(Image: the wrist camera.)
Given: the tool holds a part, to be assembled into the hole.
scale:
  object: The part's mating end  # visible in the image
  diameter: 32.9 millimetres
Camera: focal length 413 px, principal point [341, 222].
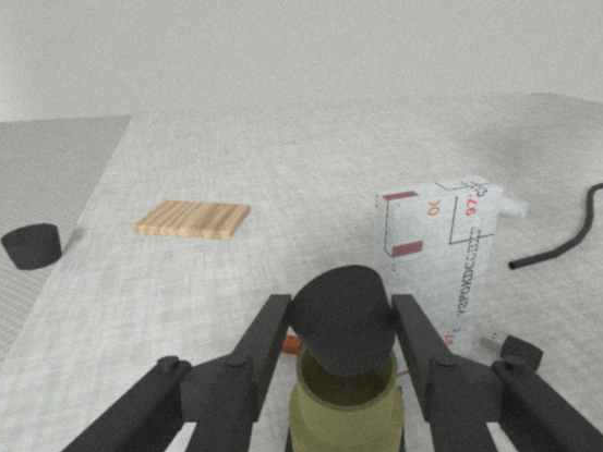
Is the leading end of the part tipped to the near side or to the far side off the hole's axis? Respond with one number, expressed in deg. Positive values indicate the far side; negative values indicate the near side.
-6

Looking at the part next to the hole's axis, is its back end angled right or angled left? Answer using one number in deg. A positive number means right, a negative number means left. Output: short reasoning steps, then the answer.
Leading end at [356, 342]
20 mm back along its center line: [336, 302]
If it were straight, that would be at [358, 304]
The difference has a component of 21.8 px left
At about 2.95 px/mm, that's 21.8 / 2.95 = 7.4 mm
Its back end leans asin(7.4 / 20) = 22° that way, so its leading end points right
So: -22

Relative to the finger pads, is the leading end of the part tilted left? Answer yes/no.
No

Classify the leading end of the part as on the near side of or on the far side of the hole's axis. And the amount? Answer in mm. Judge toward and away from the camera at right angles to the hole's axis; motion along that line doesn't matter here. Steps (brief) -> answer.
Leading end at [356, 342], hole at [346, 363]
Gap along the axis ≈ 7.1 mm
Pushed straight in, it lands at [356, 354]
Its miss has a component of 8.9 px to the far side
Scale that way ≈ 2.3 px/mm
Offset = 8.9 / 2.3 = 3.9 mm
So: 3.9 mm to the far side

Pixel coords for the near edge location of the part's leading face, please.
[354, 375]

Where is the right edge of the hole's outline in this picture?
[392, 364]

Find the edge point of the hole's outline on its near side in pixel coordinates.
[345, 406]

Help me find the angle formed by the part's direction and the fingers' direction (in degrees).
71

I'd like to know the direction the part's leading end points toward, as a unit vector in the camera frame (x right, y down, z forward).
[0.36, 0.82, 0.45]
